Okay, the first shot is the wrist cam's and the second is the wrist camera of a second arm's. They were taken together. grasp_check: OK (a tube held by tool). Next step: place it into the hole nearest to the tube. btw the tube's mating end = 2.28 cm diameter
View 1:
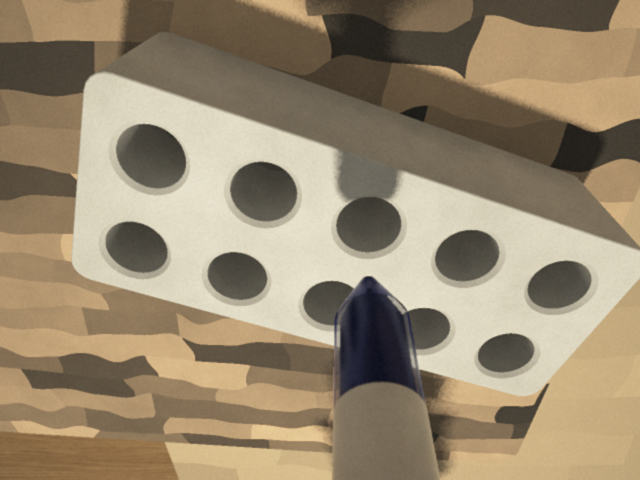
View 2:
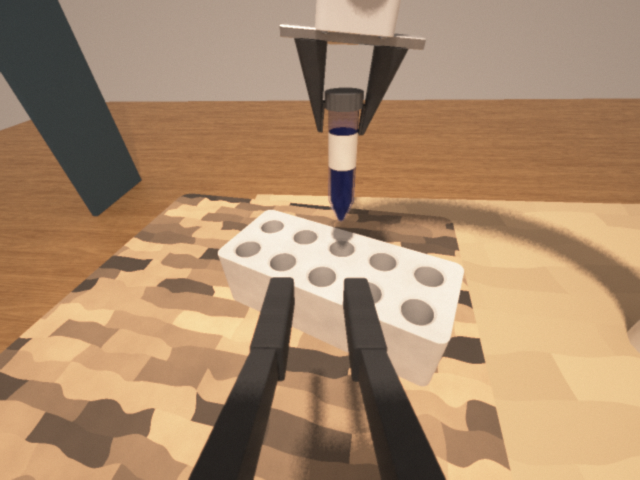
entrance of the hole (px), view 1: (368,228)
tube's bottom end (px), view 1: (368,282)
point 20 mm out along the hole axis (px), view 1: (371,257)
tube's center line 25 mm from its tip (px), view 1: (372,333)
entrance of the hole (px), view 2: (341,247)
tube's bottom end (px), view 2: (340,219)
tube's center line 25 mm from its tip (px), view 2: (341,196)
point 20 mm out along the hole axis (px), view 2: (342,231)
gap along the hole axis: 35 mm
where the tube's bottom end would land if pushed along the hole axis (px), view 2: (340,247)
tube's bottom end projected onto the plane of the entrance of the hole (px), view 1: (364,228)
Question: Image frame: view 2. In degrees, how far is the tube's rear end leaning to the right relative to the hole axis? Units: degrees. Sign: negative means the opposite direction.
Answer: 0
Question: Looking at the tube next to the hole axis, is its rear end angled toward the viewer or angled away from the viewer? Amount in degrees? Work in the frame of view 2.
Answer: 2 degrees away
